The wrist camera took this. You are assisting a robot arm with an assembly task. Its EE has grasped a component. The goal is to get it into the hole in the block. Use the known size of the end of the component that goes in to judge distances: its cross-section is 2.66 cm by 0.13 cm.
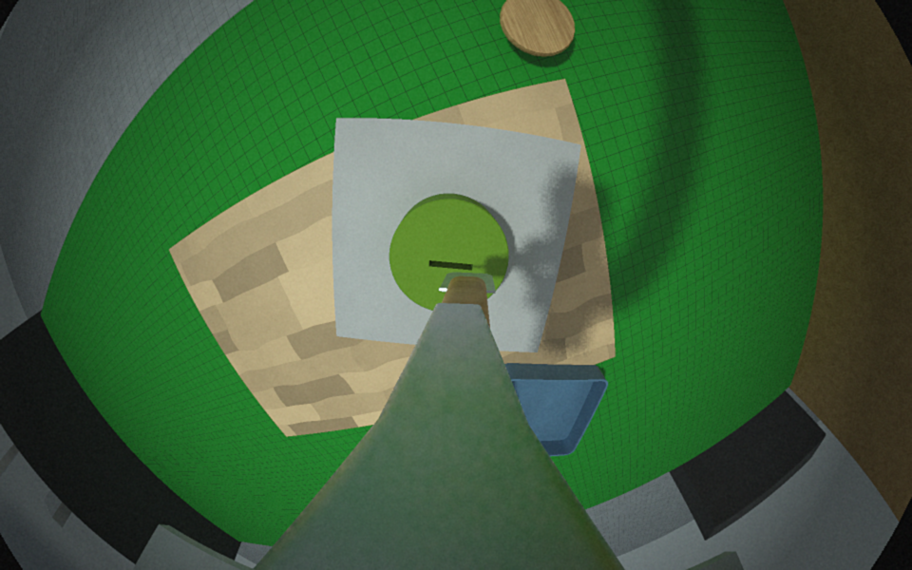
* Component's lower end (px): x=469, y=273
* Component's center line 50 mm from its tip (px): x=467, y=293
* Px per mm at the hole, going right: 1.5
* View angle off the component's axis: 11°
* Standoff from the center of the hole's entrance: 22 mm
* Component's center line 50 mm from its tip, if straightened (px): x=477, y=311
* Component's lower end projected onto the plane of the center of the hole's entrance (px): x=467, y=261
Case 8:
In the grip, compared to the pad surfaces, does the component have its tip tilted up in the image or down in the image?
Down
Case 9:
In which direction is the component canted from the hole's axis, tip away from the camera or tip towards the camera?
Away
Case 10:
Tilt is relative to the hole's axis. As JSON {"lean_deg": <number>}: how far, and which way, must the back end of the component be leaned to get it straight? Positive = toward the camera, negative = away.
{"lean_deg": -11}
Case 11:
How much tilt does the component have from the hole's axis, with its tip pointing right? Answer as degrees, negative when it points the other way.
4
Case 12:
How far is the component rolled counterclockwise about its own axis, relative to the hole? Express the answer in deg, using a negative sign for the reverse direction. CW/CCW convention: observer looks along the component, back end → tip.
5
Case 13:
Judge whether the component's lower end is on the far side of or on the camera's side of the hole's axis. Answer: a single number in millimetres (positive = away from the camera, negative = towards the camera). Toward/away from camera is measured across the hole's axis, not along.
-1
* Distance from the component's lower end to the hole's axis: 11 mm
